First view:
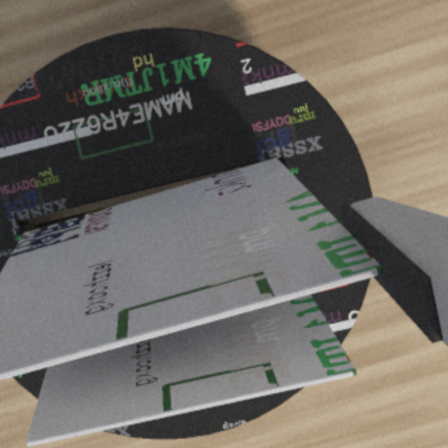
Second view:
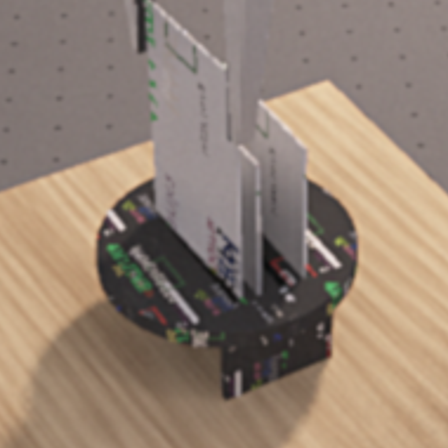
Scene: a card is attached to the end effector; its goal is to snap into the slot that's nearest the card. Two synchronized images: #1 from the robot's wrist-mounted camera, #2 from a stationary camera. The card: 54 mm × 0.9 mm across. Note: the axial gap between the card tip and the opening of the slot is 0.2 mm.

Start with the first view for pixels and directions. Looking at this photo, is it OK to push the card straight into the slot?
No. Roll the card 3° clockwise, as seen from its tail end. Then guide it straight in.
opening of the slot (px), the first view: (149, 196)
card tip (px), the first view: (148, 197)
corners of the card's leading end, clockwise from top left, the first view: (30, 230), (269, 159), (270, 163), (31, 234)
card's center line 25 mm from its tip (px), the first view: (149, 223)
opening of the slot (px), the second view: (196, 252)
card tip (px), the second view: (197, 252)
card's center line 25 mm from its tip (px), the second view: (195, 193)
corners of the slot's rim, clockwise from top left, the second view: (154, 207), (161, 205), (241, 300), (233, 303)
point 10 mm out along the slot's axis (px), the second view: (195, 229)
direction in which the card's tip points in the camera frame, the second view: [0.00, 0.80, 0.60]
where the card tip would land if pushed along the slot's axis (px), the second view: (197, 252)
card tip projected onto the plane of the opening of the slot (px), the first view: (148, 197)
